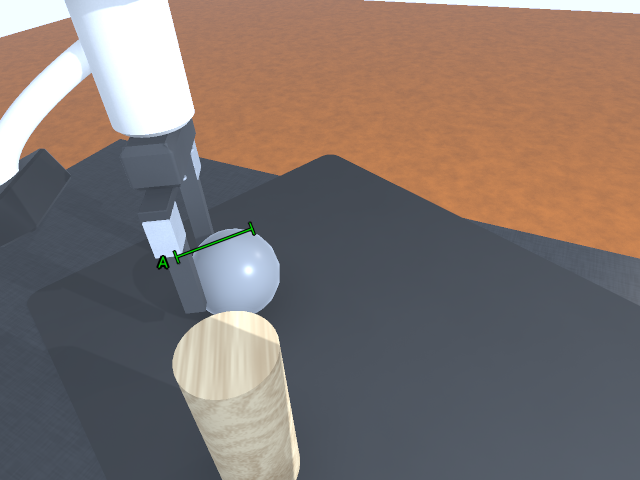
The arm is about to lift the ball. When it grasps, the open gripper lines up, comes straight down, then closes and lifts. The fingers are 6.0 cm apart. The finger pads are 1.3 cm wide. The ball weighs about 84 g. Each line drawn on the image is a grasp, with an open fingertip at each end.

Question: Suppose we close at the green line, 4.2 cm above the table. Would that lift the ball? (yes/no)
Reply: no

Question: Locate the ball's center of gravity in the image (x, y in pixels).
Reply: (235, 273)
